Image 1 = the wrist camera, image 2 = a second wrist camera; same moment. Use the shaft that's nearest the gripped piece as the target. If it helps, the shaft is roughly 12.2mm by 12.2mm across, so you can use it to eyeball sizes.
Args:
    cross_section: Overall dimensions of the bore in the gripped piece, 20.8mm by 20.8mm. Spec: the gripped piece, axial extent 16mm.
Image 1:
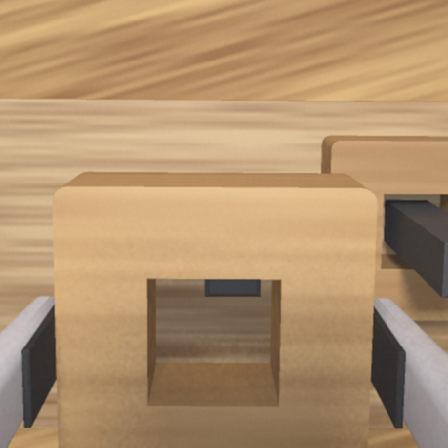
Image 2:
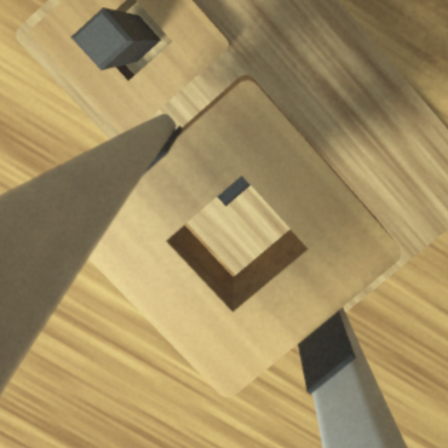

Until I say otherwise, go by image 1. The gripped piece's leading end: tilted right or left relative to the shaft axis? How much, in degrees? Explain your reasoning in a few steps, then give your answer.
Leading end at [213, 307]
10 mm back along its center line: [213, 329]
If it were straight, that would be at [213, 329]
The difference has a component of 0.0 px left
At about 6.08 px/mm, that's 0.0 / 6.08 = 0.0 mm
Its rear end leans asin(0.0 / 10) = 0° that way
So: 0°
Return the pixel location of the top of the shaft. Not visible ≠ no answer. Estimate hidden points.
[232, 271]
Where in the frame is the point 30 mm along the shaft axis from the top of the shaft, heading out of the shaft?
[238, 324]
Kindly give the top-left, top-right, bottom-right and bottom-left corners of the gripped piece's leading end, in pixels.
[73, 171], [355, 172], [346, 437], [79, 436]
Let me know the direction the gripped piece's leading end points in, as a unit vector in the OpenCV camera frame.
[-0.01, -0.12, 0.99]
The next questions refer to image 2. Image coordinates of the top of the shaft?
[227, 178]
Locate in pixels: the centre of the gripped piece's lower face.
[237, 217]
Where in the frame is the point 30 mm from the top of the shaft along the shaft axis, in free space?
[224, 217]
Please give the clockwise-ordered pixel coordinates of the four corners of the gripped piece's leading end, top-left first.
[88, 209], [246, 70], [383, 226], [228, 355]
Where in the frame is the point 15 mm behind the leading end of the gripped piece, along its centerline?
[237, 243]
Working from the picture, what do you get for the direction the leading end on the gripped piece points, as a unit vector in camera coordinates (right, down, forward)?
[-0.01, -0.12, 0.99]
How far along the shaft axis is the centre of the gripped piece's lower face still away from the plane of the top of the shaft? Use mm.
22.3 mm
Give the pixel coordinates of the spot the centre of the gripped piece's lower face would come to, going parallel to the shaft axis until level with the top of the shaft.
[237, 189]
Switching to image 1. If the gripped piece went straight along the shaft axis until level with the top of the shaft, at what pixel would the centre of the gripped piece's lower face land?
[213, 271]
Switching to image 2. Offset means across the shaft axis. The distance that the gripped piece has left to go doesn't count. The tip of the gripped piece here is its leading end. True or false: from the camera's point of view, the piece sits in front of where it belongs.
False
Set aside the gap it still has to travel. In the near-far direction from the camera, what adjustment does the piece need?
Move it nearer the camera.
